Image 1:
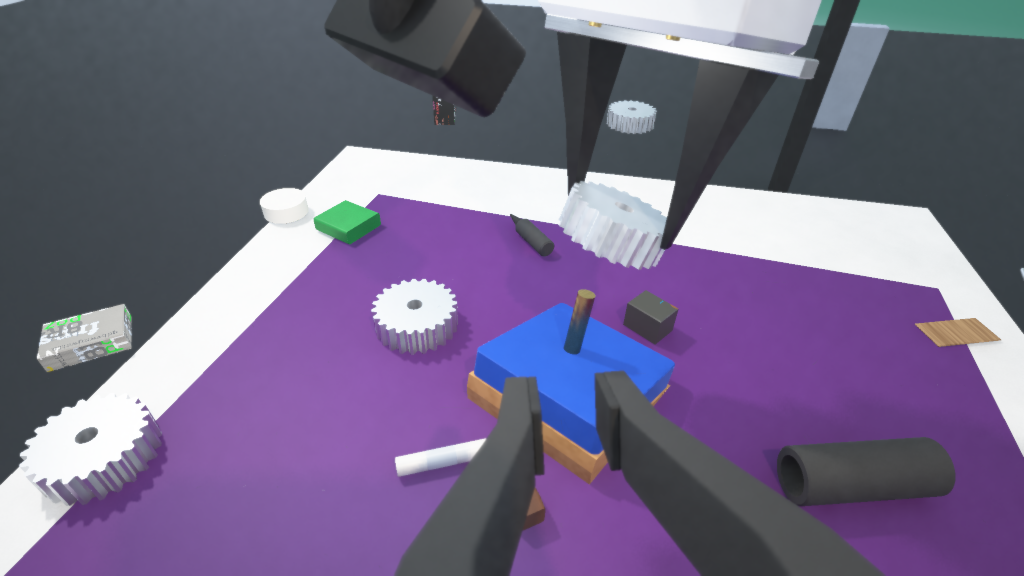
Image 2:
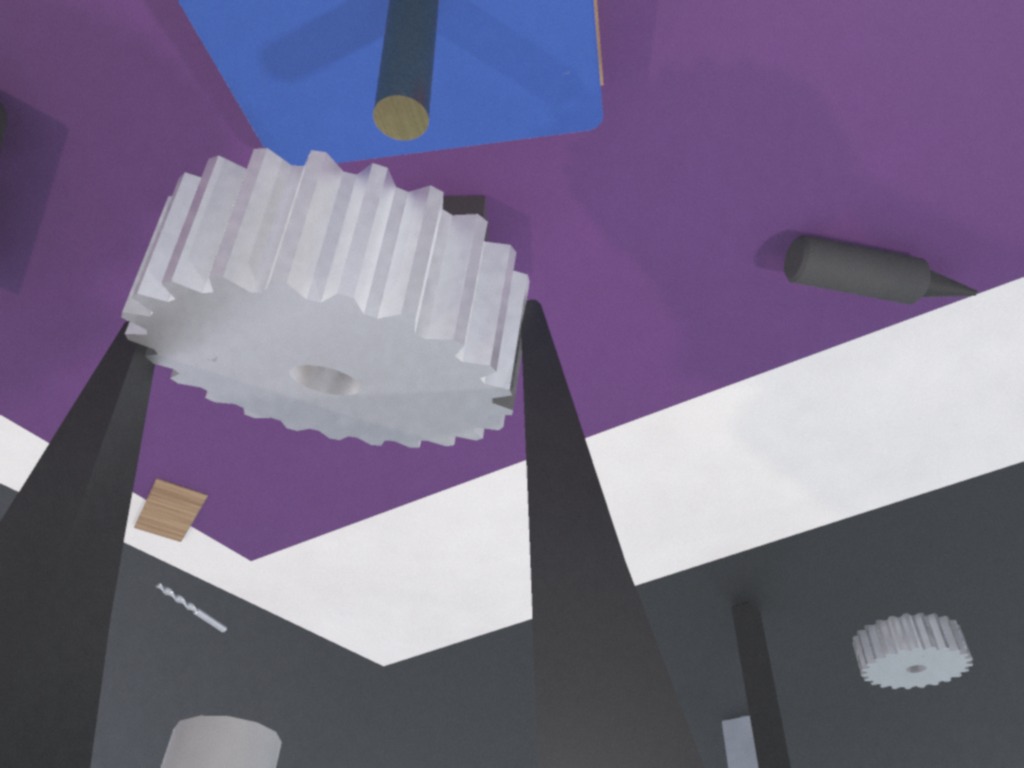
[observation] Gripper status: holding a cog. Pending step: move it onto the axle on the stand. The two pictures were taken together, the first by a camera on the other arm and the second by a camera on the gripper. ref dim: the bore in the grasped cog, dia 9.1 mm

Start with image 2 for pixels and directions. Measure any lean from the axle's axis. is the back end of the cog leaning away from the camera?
yes

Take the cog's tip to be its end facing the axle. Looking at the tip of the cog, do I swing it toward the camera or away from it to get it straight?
Away
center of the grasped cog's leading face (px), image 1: [608, 239]
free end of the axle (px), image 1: [586, 293]
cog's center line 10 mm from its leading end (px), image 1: [617, 220]
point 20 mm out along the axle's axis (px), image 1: [596, 257]
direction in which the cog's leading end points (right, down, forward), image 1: [-0.34, 0.81, 0.49]
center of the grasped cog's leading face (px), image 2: [354, 272]
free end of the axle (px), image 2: [401, 118]
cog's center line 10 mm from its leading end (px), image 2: [337, 336]
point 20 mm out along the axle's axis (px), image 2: [390, 212]
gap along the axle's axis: 31.2 mm
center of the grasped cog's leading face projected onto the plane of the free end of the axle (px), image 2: [375, 118]
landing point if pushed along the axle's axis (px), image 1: [592, 297]
